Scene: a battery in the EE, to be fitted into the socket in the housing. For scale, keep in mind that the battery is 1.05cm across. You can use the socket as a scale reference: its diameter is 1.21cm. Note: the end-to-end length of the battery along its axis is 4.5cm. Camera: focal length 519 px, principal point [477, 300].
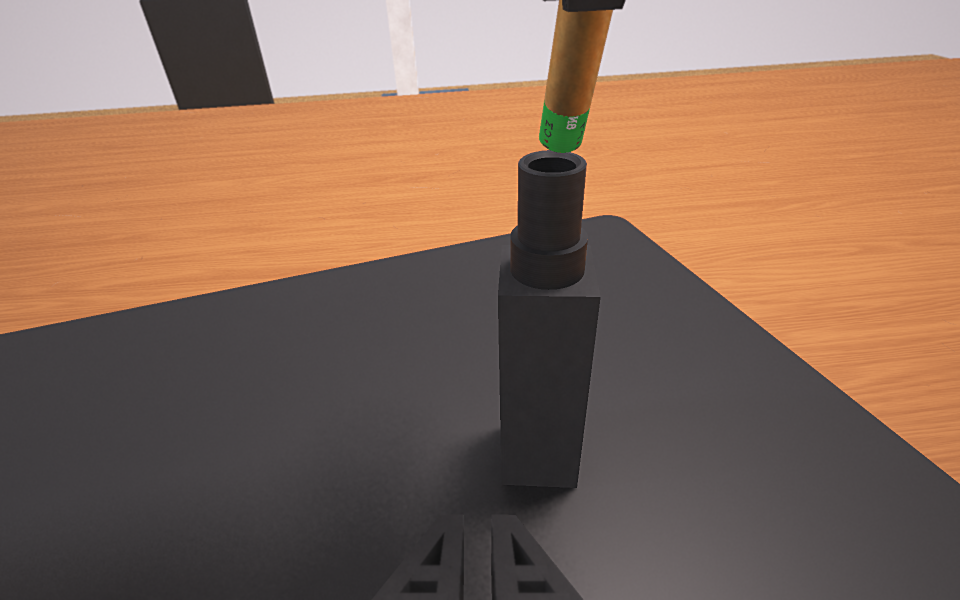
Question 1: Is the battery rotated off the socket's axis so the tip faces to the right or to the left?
left

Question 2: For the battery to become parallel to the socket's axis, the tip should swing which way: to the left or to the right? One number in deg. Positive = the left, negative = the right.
-6.2

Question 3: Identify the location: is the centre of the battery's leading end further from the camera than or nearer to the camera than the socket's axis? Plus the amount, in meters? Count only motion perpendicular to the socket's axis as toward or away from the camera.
nearer, 0.0021 m

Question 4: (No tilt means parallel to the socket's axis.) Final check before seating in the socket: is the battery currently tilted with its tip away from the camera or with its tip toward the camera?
It is tilted with its tip 19.8° away from the camera.

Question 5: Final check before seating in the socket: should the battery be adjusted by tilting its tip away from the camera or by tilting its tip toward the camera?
It should be adjusted by tilting its tip 19.8° toward the camera.

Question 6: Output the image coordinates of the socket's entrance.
[552, 161]

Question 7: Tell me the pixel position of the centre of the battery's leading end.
[560, 139]

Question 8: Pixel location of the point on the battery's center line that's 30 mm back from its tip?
[584, 13]

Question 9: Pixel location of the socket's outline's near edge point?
[551, 170]

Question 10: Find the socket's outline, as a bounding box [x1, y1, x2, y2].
[528, 153, 576, 170]

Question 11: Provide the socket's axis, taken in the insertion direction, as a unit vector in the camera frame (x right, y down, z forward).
[0.04, 0.81, 0.59]

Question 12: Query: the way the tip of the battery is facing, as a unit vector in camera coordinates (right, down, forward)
[-0.02, 0.55, 0.83]

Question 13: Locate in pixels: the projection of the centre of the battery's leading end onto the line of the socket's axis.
[553, 136]

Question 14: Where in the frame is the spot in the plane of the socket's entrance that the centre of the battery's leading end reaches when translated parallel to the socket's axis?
[558, 164]
